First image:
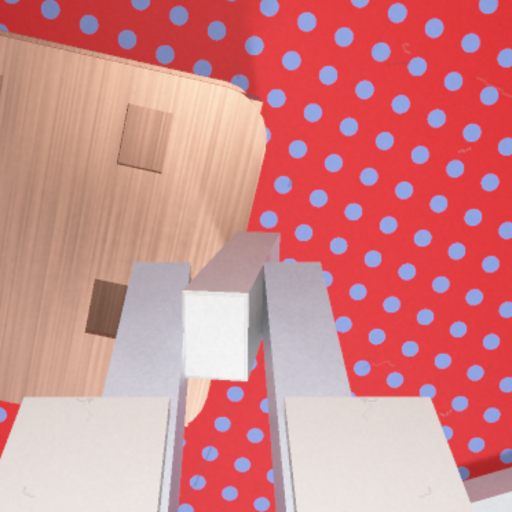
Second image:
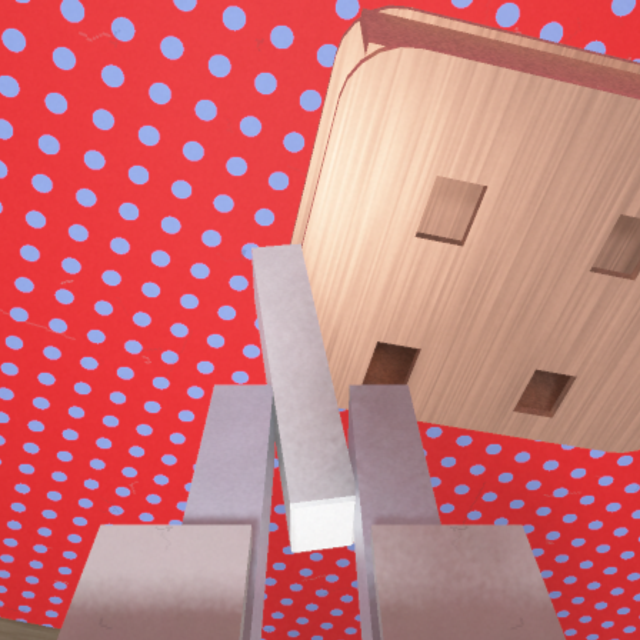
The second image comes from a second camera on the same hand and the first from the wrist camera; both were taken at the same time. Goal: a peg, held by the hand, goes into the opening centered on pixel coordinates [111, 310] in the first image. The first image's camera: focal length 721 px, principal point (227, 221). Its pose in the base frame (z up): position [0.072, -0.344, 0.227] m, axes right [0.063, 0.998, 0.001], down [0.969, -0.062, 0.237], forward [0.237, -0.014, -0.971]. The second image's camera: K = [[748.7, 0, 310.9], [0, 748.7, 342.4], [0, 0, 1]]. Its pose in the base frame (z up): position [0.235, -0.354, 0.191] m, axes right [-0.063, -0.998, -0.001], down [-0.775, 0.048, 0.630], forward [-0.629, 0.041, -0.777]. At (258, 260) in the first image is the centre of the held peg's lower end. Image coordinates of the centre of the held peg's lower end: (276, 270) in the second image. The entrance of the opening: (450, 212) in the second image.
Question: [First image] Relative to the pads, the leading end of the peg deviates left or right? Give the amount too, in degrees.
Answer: Right, 9 deg
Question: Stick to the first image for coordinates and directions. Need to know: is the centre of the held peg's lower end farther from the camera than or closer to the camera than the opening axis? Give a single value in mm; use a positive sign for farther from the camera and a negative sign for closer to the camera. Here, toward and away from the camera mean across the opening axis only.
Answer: -23
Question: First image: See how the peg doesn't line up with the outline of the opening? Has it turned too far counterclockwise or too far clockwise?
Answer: counterclockwise
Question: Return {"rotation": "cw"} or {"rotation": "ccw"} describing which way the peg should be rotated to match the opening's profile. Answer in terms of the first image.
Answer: {"rotation": "cw"}
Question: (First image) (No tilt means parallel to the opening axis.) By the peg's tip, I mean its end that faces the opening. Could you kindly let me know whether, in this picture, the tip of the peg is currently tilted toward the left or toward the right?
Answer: The tip is tilted toward the right.
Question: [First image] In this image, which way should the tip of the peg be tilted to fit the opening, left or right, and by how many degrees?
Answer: Left, 10 degrees
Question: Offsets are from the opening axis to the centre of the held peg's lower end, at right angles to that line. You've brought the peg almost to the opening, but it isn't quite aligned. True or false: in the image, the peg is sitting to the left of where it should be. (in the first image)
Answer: False
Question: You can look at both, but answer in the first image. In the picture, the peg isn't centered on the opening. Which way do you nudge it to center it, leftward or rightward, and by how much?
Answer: Leftward, 39 mm
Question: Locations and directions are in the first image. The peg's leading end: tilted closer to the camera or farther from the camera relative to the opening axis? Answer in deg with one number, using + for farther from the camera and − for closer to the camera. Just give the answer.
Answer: 4
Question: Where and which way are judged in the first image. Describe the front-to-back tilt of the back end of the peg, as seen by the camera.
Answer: Leaning toward the camera
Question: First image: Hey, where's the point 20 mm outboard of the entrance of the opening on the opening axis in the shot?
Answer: (99, 337)
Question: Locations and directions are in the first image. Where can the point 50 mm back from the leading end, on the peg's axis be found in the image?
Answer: (233, 304)
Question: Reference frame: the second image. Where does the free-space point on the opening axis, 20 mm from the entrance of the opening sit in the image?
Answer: (463, 257)
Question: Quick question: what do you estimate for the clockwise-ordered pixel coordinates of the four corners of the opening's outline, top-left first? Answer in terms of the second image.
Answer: (436, 175), (488, 186), (463, 246), (414, 237)
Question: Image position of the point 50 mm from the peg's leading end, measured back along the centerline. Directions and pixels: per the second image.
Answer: (305, 424)
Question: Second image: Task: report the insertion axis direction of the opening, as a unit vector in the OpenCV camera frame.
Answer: [0.00, -0.63, 0.78]
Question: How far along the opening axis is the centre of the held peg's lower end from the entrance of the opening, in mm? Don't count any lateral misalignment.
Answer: 2 mm
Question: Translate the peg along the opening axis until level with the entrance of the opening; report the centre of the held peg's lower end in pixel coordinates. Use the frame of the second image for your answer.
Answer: (276, 266)
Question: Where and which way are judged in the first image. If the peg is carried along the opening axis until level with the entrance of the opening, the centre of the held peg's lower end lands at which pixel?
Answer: (257, 258)
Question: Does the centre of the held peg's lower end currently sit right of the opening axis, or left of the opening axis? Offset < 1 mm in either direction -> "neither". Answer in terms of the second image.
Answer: Left
